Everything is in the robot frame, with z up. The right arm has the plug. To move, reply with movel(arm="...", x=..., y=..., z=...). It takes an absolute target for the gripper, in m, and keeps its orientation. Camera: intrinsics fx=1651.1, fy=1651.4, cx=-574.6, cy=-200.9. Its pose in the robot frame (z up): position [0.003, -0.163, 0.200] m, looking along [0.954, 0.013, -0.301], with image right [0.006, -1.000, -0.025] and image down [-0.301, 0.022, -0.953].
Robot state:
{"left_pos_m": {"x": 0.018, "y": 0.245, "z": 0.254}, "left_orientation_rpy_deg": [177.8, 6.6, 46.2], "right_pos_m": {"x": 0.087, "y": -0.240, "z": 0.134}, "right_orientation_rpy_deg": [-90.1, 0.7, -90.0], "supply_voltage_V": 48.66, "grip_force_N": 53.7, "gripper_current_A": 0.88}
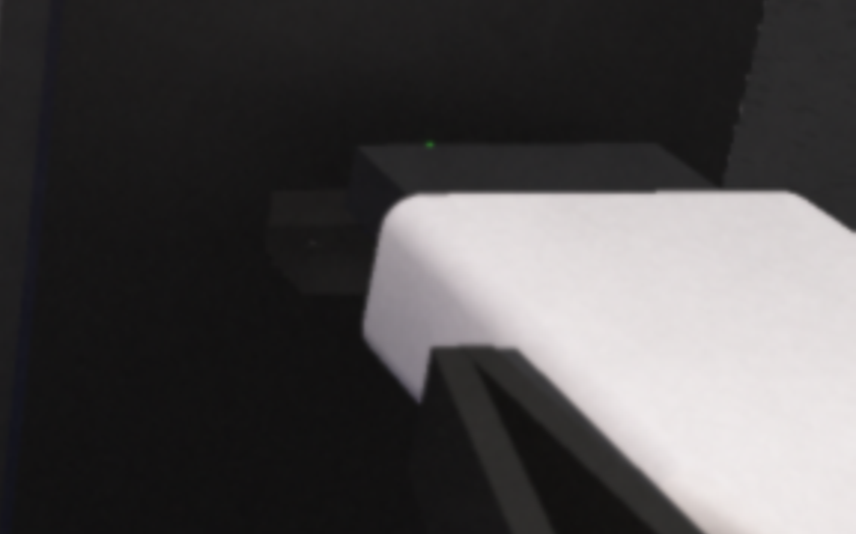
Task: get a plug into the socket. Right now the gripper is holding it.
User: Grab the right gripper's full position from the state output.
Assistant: {"x": 0.087, "y": -0.240, "z": 0.134}
